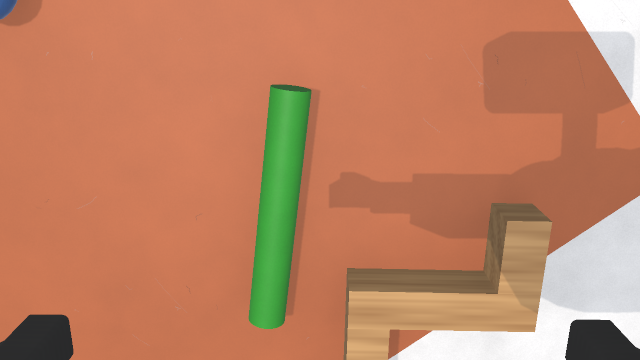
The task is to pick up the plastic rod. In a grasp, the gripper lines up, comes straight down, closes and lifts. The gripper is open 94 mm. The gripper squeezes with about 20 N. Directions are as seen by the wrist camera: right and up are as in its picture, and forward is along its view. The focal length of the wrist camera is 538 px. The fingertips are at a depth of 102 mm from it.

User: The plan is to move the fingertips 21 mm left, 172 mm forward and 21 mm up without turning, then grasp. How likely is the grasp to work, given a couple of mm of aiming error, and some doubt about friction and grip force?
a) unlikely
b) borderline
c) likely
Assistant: c

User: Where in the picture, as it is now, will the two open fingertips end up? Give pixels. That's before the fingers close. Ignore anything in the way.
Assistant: (185, 195) and (369, 197)
